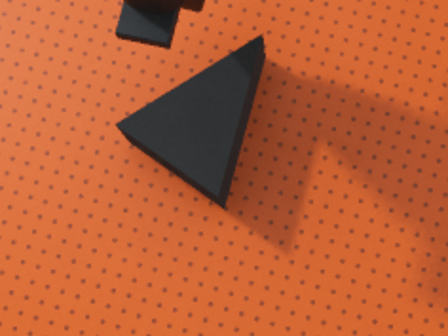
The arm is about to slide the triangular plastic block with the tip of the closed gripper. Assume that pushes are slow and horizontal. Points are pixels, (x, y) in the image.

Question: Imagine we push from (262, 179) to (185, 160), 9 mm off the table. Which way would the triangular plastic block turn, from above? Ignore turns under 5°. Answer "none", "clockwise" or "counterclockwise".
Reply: clockwise
